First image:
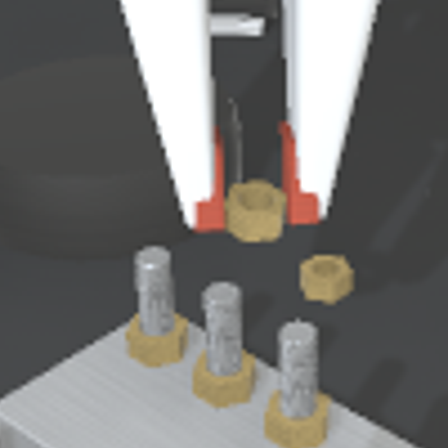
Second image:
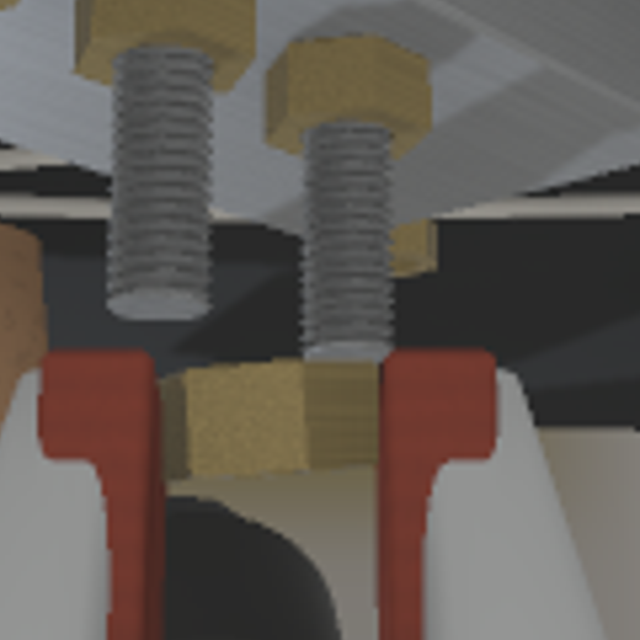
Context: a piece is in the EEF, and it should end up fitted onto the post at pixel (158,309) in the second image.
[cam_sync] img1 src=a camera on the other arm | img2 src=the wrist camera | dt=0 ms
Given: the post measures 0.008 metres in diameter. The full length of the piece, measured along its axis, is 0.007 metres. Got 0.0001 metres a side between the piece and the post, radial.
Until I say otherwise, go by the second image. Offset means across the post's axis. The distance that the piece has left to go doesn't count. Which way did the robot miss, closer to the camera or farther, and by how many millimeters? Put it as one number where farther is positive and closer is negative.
-15 mm
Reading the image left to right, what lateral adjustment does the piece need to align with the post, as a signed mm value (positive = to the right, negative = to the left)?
-8 mm
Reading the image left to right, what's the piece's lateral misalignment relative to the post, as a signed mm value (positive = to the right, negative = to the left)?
+8 mm
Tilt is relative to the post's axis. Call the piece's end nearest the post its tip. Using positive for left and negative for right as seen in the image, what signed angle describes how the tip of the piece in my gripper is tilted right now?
4.5°
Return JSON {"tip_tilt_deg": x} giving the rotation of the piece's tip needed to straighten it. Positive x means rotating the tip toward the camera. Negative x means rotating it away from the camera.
{"tip_tilt_deg": -7.6}
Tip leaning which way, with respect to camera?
Toward the camera.
